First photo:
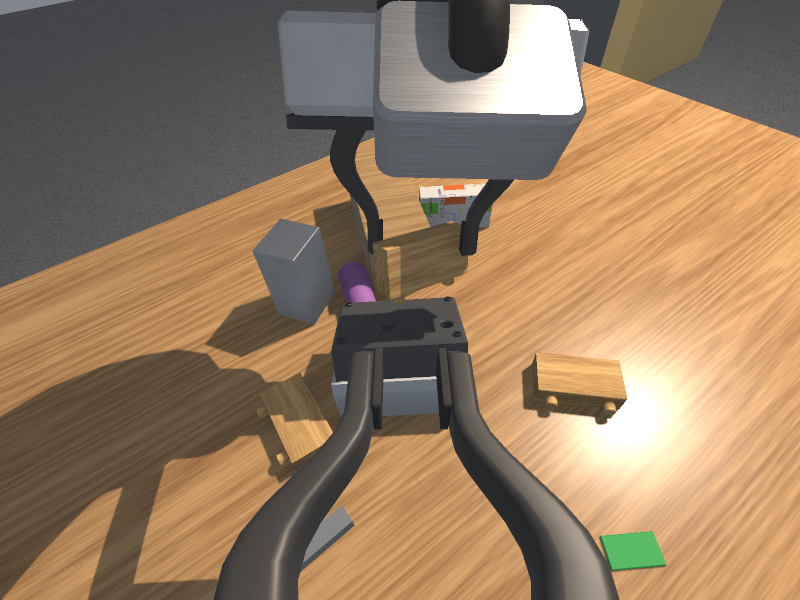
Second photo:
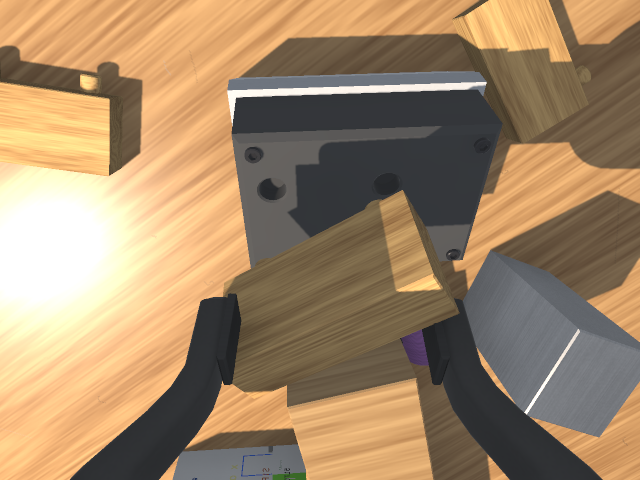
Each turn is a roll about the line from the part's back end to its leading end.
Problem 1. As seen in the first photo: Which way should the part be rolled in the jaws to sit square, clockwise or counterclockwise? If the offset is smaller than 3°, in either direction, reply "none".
Clockwise
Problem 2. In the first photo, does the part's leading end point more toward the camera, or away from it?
Away
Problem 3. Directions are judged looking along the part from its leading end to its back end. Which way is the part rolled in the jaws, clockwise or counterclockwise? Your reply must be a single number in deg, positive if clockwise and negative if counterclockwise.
+32
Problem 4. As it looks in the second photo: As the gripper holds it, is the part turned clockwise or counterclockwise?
Counterclockwise
